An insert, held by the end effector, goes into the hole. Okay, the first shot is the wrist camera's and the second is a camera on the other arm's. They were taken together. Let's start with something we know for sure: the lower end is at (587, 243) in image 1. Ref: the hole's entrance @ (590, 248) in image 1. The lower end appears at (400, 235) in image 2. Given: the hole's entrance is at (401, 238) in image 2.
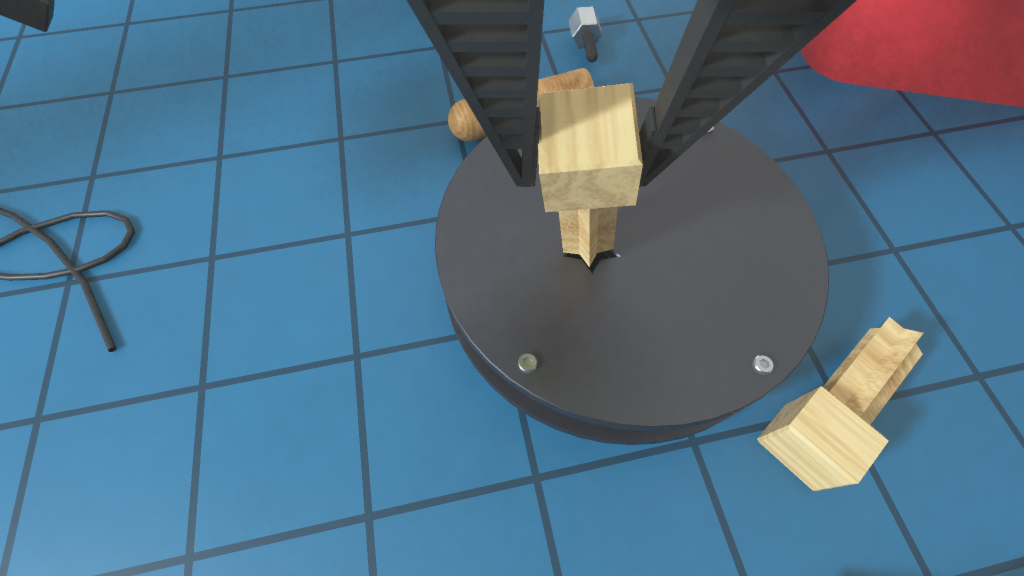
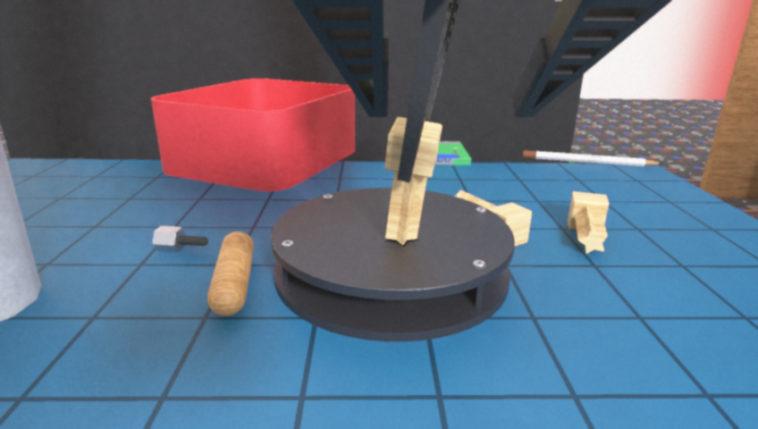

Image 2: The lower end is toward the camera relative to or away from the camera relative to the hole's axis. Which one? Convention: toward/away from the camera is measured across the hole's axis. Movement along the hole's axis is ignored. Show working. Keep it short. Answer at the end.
Image 2: lower end at (400, 235), hole at (401, 238)
Image 1: lower end at (587, 243), hole at (590, 248)
Let g be the gap along the axis, d the offset away from image 2's camera, and s the offset to the right in image 2
s ≈ -0.6 mm
In image 2 it looks 1.8 mm out along the axis: 0.9 g + 0.43 d = 1.8
In image 1 it looks -1.5 mm across the axis (right is positive): 0.91 d + 0.42 s = -1.5
Solving: g = 2.7 mm, d = -1.4 mm
Answer: toward
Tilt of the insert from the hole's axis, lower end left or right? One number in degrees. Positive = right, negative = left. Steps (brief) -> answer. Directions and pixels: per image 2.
Lower end at (400, 235)
30 mm back along its center line: (407, 190)
If it were straight, that would be at (402, 186)
The difference has a component of 5.3 px right
At about 1.83 px/mm, that's 5.3 / 1.83 = 2.9 mm
Its tail end leans asin(2.9 / 30) = 6° that way, so its lower end points left
Answer: -6
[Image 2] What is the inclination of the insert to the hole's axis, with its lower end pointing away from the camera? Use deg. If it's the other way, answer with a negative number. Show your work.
Lower end at (400, 235)
30 mm back along its center line: (407, 190)
If it were straight, that would be at (402, 186)
The difference has a component of 2.9 px toward the camera
At about 0.61 px/mm, that's 2.9 / 0.61 = 4.8 mm
Its tail end leans asin(4.8 / 30) = 9° that way, so its lower end points away from the camera
Answer: 9
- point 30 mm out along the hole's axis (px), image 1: (604, 197)
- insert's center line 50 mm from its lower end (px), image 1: (587, 163)
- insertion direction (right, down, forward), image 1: [0.00, 0.46, 0.89]
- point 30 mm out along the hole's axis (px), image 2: (402, 189)
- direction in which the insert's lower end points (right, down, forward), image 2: [-0.10, 0.84, 0.54]
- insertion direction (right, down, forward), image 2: [-0.02, 0.92, 0.39]
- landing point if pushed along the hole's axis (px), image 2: (400, 239)
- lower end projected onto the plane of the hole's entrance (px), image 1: (586, 247)
